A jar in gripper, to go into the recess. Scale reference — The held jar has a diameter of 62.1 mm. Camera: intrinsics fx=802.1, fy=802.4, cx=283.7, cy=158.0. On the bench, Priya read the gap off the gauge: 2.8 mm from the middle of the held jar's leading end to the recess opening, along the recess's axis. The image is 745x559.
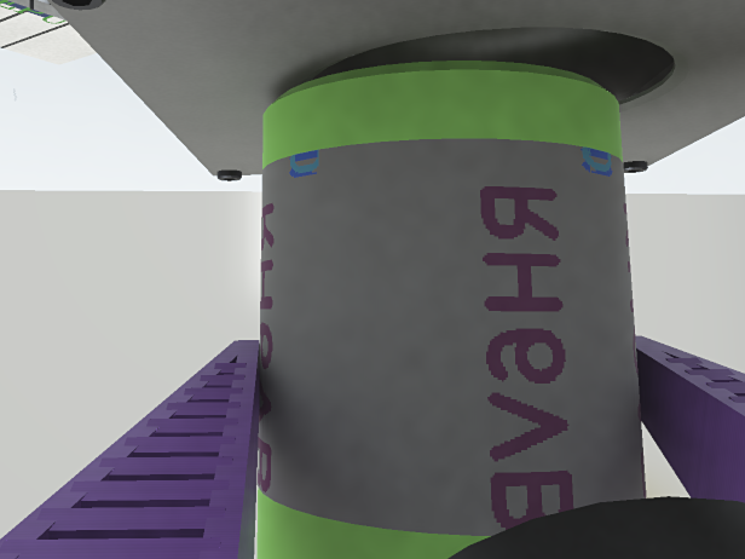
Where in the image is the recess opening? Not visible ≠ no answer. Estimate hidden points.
[481, 93]
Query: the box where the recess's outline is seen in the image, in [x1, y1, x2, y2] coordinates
[307, 32, 675, 133]
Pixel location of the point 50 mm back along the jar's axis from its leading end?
[441, 394]
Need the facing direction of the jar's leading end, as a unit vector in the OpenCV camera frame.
[0.01, -0.98, 0.18]
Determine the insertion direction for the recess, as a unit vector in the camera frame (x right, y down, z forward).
[-0.01, -0.98, 0.20]
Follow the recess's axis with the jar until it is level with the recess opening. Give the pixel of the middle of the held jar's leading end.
[433, 94]
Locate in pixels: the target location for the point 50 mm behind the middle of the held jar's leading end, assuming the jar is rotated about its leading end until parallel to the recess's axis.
[446, 394]
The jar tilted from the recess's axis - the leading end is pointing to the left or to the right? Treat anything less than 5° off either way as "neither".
neither
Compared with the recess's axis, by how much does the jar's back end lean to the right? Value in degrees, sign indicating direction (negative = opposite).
-1
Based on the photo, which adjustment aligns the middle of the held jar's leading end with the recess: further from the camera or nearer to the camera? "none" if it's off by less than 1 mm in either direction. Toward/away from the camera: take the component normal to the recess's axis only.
Further
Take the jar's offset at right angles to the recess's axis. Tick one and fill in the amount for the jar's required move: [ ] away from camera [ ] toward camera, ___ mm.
Away from camera, 2 mm
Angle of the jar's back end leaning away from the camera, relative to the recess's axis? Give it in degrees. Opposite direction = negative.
1
